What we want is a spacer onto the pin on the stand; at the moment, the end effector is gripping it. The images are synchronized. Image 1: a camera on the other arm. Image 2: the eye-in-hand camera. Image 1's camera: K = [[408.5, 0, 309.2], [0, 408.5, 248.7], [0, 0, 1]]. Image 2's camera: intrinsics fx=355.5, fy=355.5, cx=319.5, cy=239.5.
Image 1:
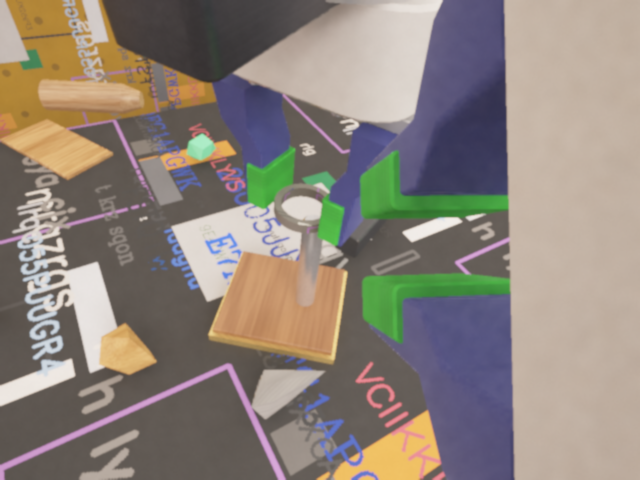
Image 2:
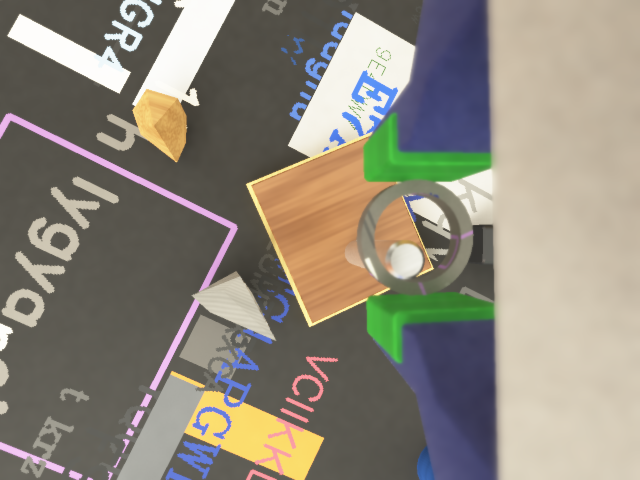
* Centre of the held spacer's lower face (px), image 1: x=303, y=212
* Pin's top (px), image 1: x=314, y=220
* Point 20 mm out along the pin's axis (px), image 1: x=318, y=187
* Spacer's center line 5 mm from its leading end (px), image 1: x=305, y=204
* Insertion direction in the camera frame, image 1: [-0.08, 0.69, 0.72]
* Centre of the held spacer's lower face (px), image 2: x=410, y=237
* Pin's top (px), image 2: x=406, y=260
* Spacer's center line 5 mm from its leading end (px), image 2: x=417, y=238
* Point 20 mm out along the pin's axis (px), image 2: x=440, y=265
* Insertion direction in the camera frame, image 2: [-0.11, 0.00, 0.99]
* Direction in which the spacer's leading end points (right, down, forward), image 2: [-0.12, -0.05, 0.99]
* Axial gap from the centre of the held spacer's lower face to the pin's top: 1.8 mm
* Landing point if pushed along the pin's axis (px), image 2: x=407, y=237
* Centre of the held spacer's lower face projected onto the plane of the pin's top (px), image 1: x=303, y=215

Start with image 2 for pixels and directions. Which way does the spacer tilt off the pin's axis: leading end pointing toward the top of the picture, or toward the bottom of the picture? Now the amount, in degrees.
Up, 2.8°

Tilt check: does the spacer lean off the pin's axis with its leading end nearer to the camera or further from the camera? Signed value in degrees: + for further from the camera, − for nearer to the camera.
-0.4
